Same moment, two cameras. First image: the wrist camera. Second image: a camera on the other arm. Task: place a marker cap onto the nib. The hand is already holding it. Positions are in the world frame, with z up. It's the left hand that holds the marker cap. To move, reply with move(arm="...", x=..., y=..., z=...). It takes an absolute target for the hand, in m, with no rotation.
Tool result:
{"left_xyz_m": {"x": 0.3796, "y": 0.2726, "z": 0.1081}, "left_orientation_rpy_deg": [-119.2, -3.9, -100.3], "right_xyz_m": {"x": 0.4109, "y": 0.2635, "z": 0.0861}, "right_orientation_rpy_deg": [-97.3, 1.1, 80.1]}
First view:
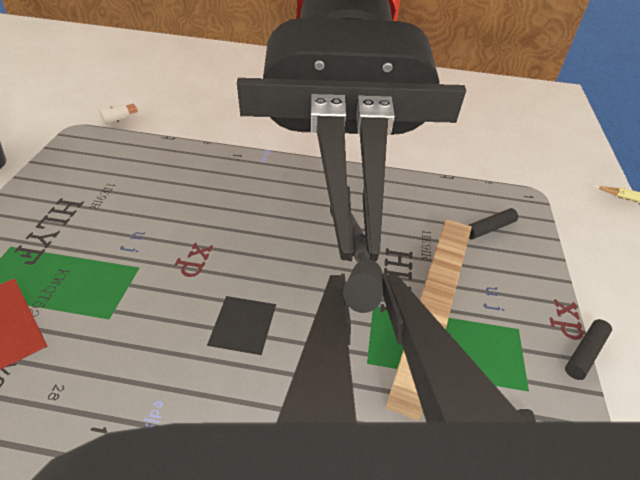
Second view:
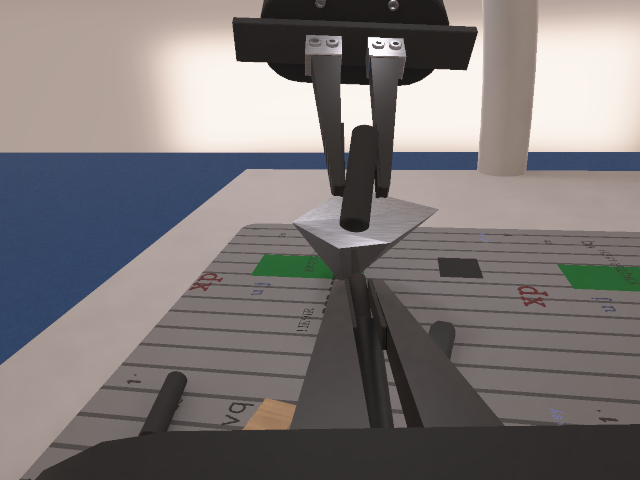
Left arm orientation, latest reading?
[-119.2, -3.9, -100.3]
